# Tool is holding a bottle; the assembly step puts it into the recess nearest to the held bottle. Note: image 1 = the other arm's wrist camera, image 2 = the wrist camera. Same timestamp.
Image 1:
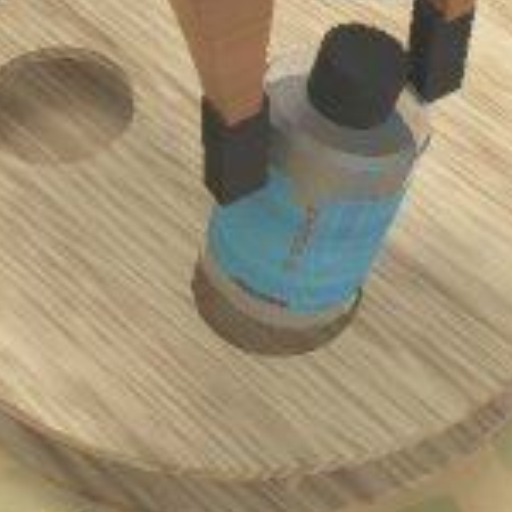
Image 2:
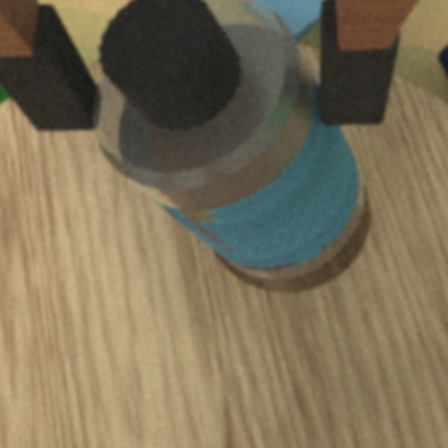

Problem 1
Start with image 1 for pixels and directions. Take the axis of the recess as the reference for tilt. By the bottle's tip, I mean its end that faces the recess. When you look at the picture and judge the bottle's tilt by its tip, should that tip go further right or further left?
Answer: The tip should go further right.
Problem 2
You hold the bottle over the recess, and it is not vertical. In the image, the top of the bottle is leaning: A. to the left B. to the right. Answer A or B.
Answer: B
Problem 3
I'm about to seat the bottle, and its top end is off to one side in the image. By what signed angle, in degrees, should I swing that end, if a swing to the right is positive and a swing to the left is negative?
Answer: -13°
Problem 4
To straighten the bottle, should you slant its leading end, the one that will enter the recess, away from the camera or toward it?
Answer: away
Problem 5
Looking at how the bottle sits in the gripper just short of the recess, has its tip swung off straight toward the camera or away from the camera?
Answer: Its tip has swung 8° toward the camera.
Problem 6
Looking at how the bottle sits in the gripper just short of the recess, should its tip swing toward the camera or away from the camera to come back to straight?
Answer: Its tip should swing 8° away from the camera.
